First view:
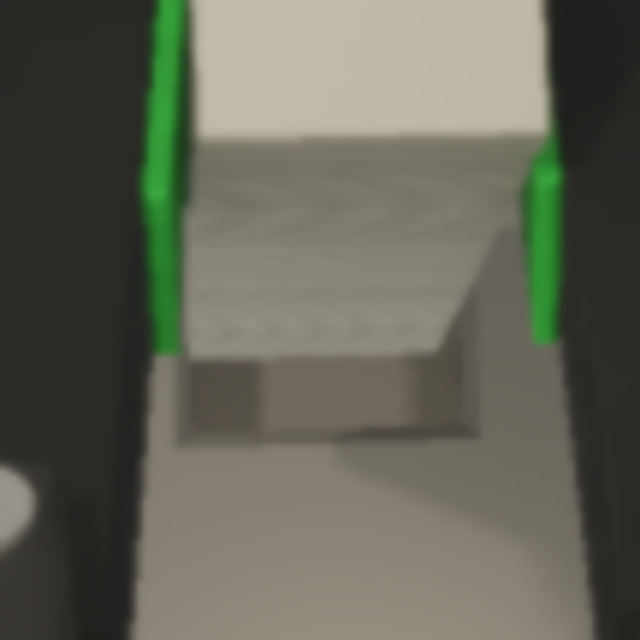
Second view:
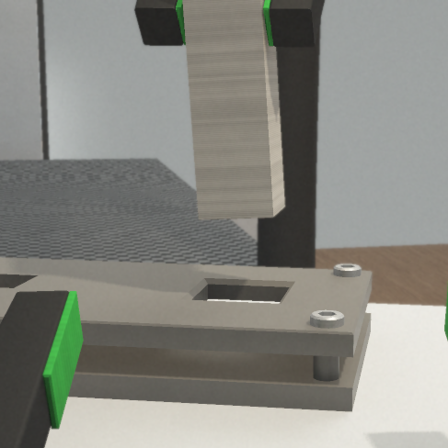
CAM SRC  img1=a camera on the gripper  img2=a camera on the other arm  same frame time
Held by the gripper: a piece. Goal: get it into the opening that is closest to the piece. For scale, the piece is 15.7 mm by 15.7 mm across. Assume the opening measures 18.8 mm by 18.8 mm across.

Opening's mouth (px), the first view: (324,290)
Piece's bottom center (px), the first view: (309,234)
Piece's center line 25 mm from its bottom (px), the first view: (330,145)
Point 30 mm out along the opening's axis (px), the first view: (317,197)
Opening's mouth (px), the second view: (240,290)
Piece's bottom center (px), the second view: (243,213)
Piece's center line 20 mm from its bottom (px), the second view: (237,119)
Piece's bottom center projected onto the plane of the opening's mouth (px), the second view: (243,290)
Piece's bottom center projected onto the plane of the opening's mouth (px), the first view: (314,284)

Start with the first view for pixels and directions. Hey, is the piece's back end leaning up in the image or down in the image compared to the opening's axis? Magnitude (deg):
0°

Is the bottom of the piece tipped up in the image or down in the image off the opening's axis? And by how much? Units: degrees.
0°

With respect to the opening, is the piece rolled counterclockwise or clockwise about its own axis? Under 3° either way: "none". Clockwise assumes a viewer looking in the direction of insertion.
none

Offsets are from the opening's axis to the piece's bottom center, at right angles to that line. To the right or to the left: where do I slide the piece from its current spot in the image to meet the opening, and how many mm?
To the right, 0.7 mm

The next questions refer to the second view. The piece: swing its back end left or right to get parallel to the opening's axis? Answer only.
Right

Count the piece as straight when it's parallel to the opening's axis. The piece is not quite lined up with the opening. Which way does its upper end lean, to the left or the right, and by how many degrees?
To the left, 4°

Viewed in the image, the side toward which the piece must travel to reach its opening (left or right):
Left

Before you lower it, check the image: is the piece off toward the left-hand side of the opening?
No
